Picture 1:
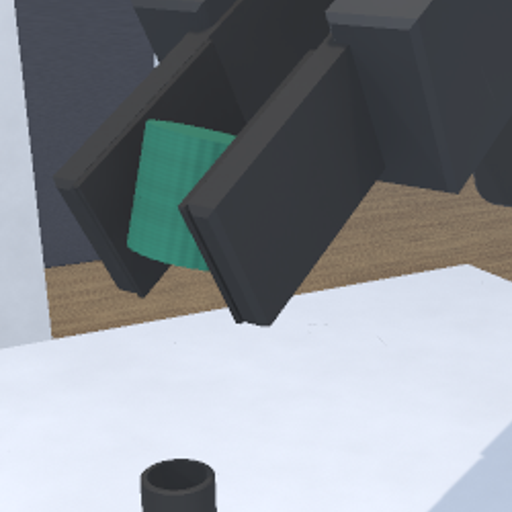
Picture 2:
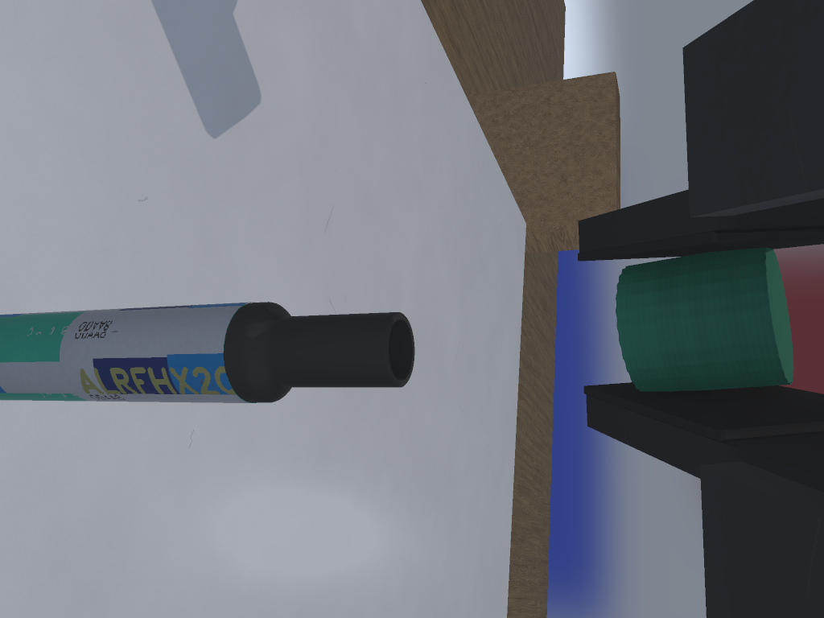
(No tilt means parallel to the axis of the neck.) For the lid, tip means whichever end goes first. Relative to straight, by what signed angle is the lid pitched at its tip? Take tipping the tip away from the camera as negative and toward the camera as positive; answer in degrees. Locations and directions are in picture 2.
-13°
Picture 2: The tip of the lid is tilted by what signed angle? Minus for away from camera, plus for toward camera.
-13°
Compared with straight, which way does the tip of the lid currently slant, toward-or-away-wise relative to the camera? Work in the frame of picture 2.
Away from the camera
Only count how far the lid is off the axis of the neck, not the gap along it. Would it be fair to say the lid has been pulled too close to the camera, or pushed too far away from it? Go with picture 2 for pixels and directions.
pulled
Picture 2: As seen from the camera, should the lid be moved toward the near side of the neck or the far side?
far
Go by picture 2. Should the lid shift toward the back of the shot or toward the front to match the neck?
Toward the back
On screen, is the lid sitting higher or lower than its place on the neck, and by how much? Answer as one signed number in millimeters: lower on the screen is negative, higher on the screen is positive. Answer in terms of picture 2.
+2.1 mm
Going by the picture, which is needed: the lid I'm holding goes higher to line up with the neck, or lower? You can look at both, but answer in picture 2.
lower
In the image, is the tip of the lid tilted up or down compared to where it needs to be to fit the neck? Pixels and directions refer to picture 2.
down
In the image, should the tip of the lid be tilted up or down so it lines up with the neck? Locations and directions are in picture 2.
up
